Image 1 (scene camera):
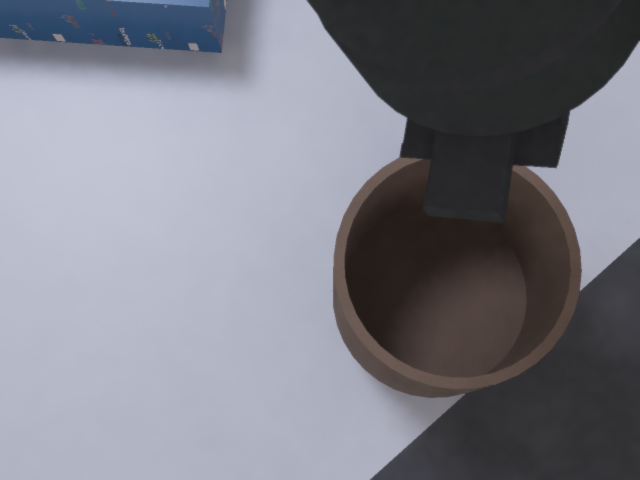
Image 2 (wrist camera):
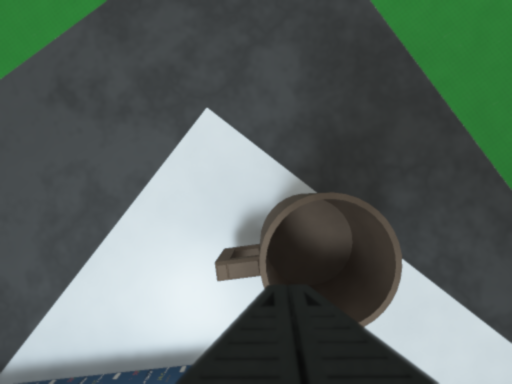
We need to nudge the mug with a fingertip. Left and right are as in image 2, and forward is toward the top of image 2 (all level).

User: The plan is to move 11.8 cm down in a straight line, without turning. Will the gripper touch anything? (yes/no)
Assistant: yes
